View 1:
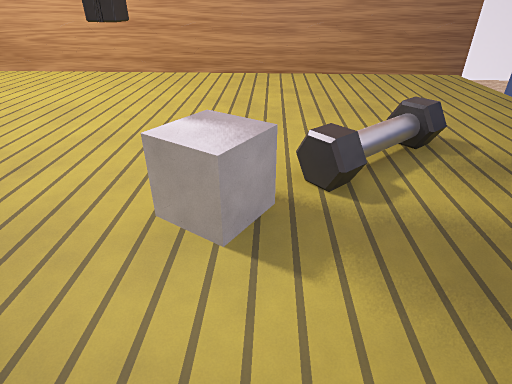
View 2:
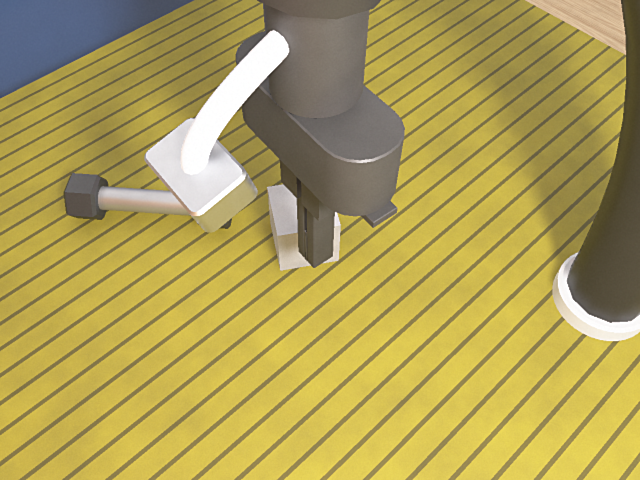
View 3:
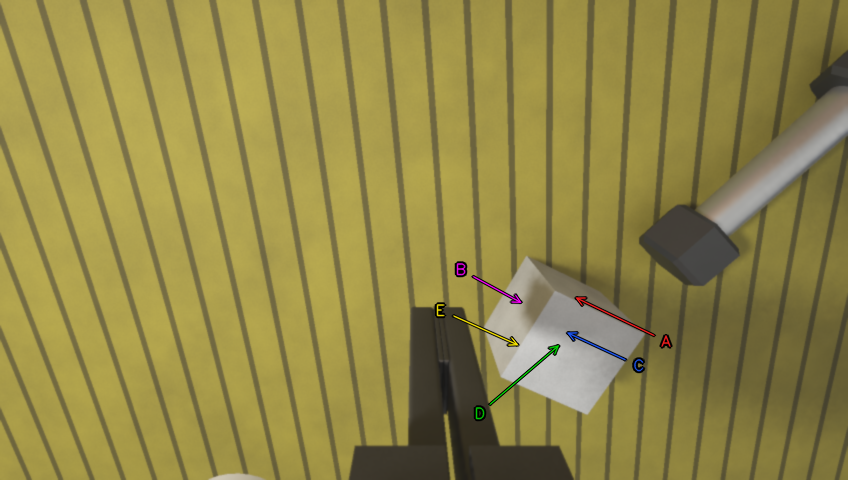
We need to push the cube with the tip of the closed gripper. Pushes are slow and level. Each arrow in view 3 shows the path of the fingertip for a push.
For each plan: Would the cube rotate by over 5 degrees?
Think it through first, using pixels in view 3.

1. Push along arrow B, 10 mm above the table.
Center of mass: (554, 330)
Path: (473, 276) to (520, 302)
The line of the push goes through the center of mass.
That leaves almost no lever to turn it.
Answer: No
